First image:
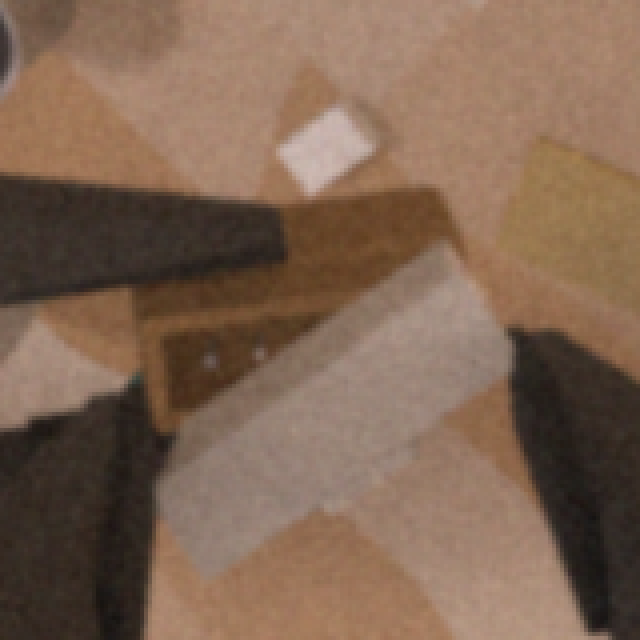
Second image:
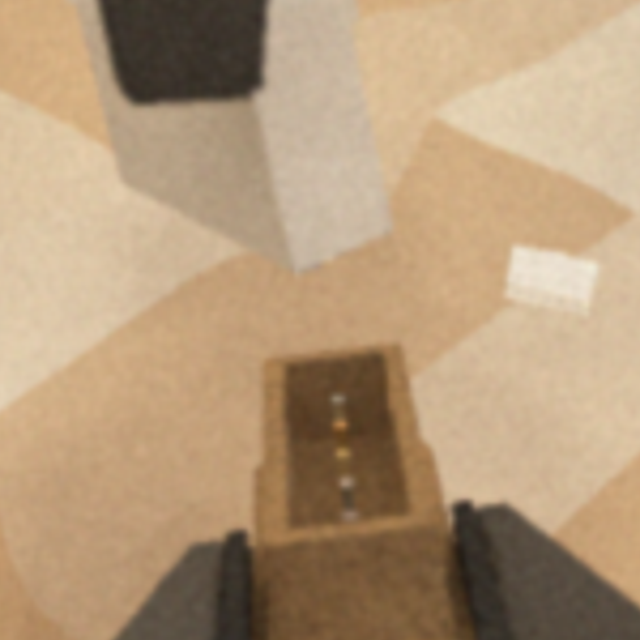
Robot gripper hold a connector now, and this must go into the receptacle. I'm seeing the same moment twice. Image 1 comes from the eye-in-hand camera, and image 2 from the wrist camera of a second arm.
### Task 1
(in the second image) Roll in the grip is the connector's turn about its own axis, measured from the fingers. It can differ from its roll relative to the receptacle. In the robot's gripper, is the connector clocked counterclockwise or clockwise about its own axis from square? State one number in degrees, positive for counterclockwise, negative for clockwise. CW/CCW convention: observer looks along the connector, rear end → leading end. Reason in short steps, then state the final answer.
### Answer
Across its leading end, its midline runs from (201, 228) to (294, 190)
Square in the fingers, that would run from (195, 220) to (300, 197)
So it's rolled about 28° counterclockwise
=> 28

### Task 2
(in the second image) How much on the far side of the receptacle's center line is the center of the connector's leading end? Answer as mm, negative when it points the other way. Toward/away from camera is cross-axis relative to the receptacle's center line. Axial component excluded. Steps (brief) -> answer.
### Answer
The second image: leading end at (248, 209), receptacle at (340, 430)
The first image: leading end at (339, 364), receptacle at (309, 353)
Let g be the gap along the axis, d the offset away from the second image's camera, and s the offset to the right in the second image
s ≈ -4.3 mm
In the second image it looks 14.1 mm out along the axis: 0.91 g + 0.41 d + 0.01 s = 14.1
In the first image it looks 2.2 mm across the axis (right is positive): 1.0 d + 0.05 s = 2.2
Solving: g = 14.5 mm, d = 2.4 mm
=> 2.4

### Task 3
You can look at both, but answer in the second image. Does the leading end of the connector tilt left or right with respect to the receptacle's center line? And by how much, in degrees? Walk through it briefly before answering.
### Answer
Leading end at (248, 209)
10 mm back along its center line: (213, 59)
If it were straight, that would be at (231, 54)
The difference has a component of 18.0 px left
At about 16.46 px/mm, that's 18.0 / 16.46 = 1.1 mm
Its rear end leans asin(1.1 / 10) = 6° that way, so its leading end points right
=> 6° right

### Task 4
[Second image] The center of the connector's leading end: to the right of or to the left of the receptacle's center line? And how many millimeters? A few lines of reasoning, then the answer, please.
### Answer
Leading end at (248, 209), receptacle at (340, 430)
Gap along the axis ≈ 14.5 mm
Pushed straight in, it lands at (272, 424)
Its miss has a component of 67.5 px left
Scale that way ≈ 15.8 px/mm
Offset = 67.5 / 15.8 = 4.3 mm
=> 4.3 mm left

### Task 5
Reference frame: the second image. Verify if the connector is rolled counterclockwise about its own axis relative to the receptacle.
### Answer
yes

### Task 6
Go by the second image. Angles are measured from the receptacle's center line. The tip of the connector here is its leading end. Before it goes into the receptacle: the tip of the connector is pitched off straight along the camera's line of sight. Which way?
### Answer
Away from the lens

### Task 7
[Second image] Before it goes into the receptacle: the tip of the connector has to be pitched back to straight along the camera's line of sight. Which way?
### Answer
Toward the lens
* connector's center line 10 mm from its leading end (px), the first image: (335, 404)
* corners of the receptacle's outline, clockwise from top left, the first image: (158, 334), (447, 292), (456, 372), (170, 415)
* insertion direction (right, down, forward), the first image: [-0.09, -0.11, 0.99]
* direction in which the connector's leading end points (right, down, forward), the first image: [-0.01, -0.01, 1.00]
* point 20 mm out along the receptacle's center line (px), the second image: (309, 126)
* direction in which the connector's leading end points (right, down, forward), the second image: [0.18, 0.94, 0.27]
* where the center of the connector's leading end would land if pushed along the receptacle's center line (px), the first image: (330, 300)
